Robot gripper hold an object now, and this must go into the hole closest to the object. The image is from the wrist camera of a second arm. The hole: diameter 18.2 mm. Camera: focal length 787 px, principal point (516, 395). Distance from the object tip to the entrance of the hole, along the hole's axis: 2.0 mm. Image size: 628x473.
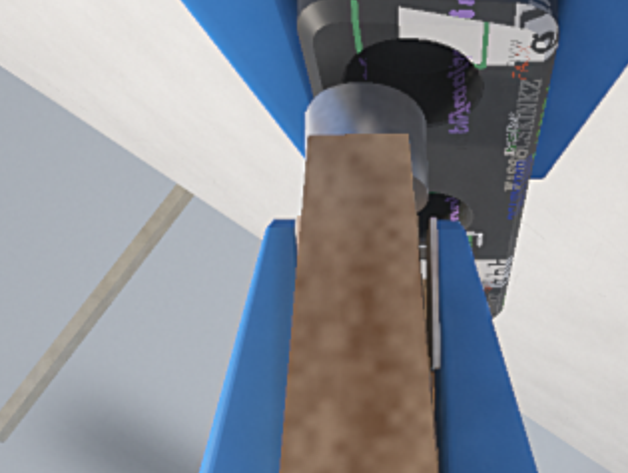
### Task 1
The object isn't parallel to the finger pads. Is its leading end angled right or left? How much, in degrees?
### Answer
0°

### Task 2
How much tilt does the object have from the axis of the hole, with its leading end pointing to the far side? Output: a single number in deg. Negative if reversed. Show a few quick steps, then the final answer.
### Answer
Leading end at (366, 117)
30 mm back along its center line: (369, 322)
If it were straight, that would be at (365, 321)
The difference has a component of 1.1 px to the far side
At about 2.74 px/mm, that's 1.1 / 2.74 = 0.4 mm
Its back end leans asin(0.4 / 30) = 1° that way, so its leading end points to the near side
Answer: -1

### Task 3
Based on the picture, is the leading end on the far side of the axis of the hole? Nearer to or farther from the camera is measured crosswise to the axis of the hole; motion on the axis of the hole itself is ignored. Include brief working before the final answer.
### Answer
Leading end at (366, 117), hole at (414, 86)
Gap along the axis ≈ 2.0 mm
Pushed straight in, it lands at (366, 105)
Its miss has a component of 21.0 px to the far side
Scale that way ≈ 4.57 px/mm
Offset = 21.0 / 4.57 = 4.6 mm
Answer: yes

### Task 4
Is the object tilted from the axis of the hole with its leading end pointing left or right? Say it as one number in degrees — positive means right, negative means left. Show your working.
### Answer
Leading end at (366, 117)
30 mm back along its center line: (369, 322)
If it were straight, that would be at (365, 321)
The difference has a component of 4.4 px right
At about 7.9 px/mm, that's 4.4 / 7.9 = 0.6 mm
Its back end leans asin(0.6 / 30) = 1° that way, so its leading end points left
Answer: -1
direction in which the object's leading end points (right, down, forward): [-0.06, -0.97, 0.24]
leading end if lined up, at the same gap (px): (414, 99)
